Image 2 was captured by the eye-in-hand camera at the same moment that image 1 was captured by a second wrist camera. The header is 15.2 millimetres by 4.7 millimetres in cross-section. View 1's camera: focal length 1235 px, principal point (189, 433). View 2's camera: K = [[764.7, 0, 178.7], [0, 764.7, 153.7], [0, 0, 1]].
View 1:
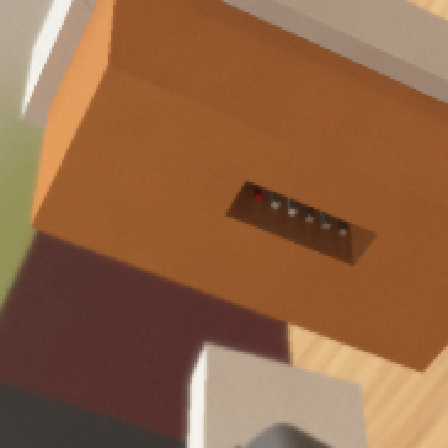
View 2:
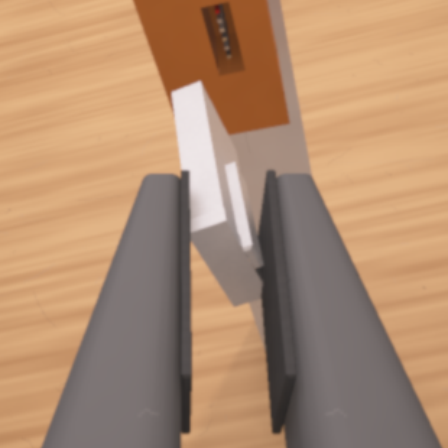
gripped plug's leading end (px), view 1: (276, 379)
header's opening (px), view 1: (301, 224)
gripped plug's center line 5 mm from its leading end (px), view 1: (277, 414)
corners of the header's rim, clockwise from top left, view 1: (246, 180), (377, 234), (354, 266), (224, 215)
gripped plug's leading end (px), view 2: (204, 121)
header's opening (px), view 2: (223, 40)
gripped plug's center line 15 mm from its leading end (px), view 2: (217, 192)
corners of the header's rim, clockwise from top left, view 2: (200, 7), (228, 1), (245, 70), (219, 76)
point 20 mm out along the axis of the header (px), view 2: (232, 125)
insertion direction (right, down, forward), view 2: [-0.03, -0.74, 0.67]
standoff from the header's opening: 20 mm
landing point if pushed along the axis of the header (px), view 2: (199, 37)
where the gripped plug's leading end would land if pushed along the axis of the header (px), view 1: (268, 246)
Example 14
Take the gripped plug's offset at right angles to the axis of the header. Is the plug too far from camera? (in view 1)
Yes
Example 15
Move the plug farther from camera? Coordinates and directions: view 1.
No
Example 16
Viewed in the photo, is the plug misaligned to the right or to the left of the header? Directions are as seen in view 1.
Left
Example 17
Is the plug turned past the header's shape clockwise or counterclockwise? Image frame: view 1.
counterclockwise
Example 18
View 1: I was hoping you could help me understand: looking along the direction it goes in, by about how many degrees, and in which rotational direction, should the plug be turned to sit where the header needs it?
9° clockwise
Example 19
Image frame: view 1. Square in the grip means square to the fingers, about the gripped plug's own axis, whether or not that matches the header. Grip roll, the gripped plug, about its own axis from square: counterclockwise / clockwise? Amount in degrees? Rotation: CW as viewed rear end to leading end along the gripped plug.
23° counterclockwise
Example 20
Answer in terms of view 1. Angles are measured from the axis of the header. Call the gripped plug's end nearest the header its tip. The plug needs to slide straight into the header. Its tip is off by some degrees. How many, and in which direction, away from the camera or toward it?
6 degrees, away from the camera.
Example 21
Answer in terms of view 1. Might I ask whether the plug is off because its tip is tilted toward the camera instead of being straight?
No
